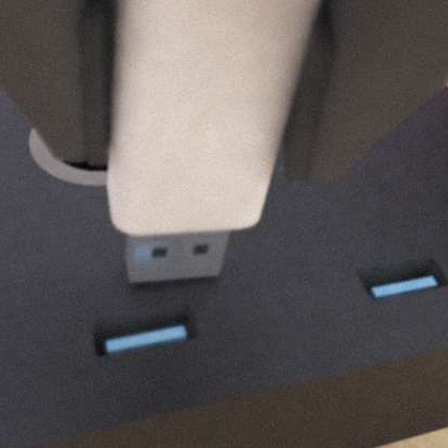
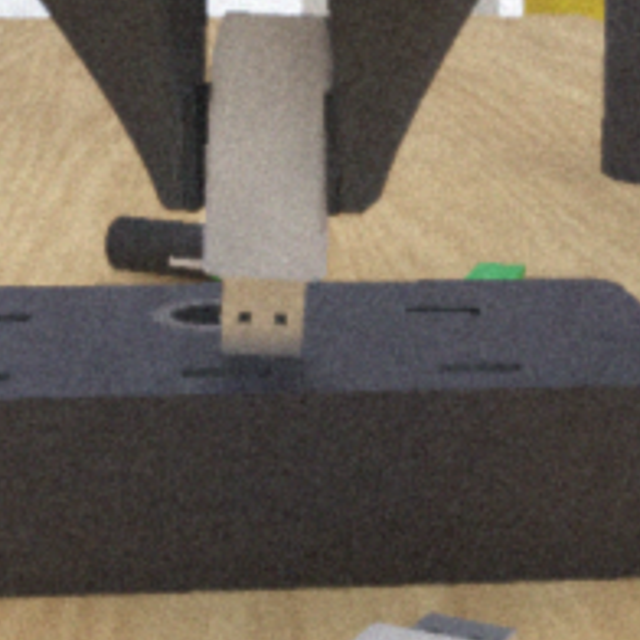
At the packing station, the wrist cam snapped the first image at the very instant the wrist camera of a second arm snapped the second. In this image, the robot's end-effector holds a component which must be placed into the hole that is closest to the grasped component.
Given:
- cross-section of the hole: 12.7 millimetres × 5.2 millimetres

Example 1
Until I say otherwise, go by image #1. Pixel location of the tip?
(172, 266)
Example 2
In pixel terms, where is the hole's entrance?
(145, 328)
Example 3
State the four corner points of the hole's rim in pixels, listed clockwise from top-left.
(89, 320), (189, 301), (200, 336), (96, 358)
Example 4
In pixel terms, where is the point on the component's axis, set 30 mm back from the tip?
(203, 77)
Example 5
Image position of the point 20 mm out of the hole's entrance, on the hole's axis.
(151, 217)
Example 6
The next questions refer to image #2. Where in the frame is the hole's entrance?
(225, 372)
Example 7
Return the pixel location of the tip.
(261, 353)
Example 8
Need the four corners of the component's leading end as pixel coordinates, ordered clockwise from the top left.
(220, 348), (302, 351), (301, 359), (219, 355)
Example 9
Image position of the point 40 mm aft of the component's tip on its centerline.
(273, 78)
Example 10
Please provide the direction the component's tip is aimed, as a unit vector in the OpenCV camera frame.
[-0.05, 0.98, 0.17]
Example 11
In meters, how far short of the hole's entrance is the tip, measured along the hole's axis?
0.0006 m
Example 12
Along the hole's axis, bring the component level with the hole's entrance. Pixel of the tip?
(261, 357)
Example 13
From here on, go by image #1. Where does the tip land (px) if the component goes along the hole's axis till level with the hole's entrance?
(172, 269)
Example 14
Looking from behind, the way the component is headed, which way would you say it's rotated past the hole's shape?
Clockwise.
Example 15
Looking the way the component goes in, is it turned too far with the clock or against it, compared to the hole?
With it
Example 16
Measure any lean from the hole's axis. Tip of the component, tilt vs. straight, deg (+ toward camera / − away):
2°
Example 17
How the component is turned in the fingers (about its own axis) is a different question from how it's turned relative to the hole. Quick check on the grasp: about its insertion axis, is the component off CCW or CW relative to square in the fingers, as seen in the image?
CCW
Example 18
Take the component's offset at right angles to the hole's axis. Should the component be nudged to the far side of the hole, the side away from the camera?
No
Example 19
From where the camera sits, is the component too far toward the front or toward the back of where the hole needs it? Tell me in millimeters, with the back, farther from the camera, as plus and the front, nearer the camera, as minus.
+9.2 mm
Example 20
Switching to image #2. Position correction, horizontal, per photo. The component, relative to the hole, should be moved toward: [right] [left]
Left
